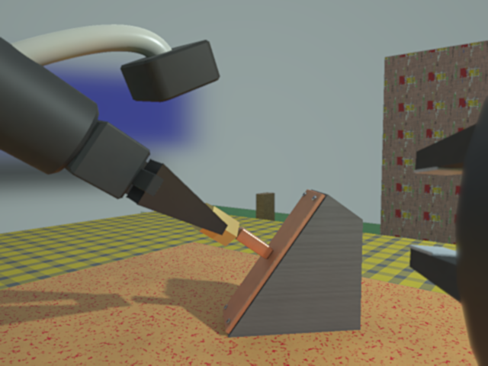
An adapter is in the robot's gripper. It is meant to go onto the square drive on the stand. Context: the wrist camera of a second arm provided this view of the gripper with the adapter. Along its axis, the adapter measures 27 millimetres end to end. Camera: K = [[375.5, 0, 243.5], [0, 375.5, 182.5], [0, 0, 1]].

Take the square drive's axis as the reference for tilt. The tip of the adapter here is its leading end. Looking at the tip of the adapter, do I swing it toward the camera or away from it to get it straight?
Toward
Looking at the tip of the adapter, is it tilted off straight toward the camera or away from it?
Away
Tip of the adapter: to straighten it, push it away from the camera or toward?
Toward
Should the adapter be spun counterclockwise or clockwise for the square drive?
Clockwise
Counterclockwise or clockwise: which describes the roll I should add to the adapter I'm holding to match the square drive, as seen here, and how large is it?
Clockwise, 10.0°.
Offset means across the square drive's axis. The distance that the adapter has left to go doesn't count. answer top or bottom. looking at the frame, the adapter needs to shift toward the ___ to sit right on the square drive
top
